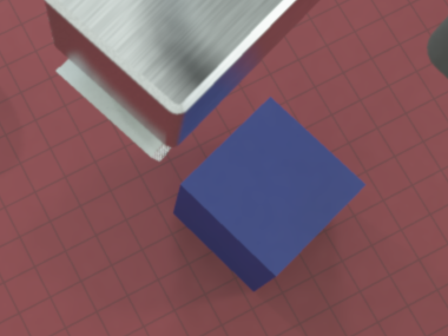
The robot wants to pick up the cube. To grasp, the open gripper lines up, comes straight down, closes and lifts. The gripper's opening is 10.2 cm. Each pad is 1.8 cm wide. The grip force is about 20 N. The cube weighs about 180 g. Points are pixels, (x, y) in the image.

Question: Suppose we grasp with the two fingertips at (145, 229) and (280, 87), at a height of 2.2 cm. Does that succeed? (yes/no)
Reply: yes
